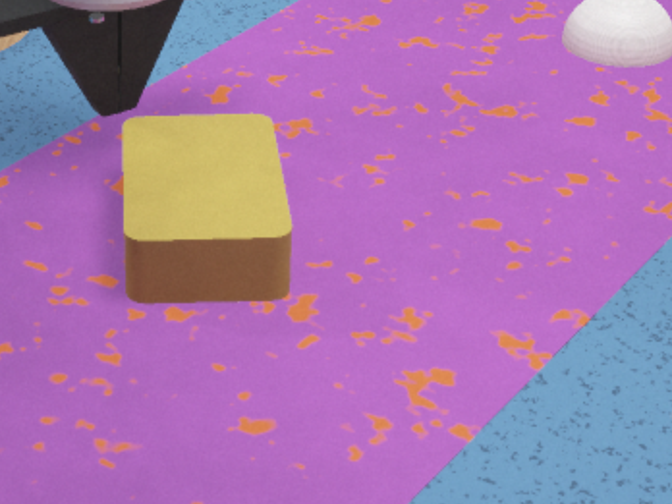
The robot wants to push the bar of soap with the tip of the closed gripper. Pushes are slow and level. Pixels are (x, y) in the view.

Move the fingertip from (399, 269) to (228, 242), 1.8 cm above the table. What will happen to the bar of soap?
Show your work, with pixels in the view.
In the view, it goes mostly left.
The center of mass is at (202, 203). Projected to the push's height, it's at (202, 187).
The push's line passes below the center of mass.
Pushing left, below the center of mass, turns it clockwise.
Answer: It slides, and turns clockwise by about 15° (seen from above).
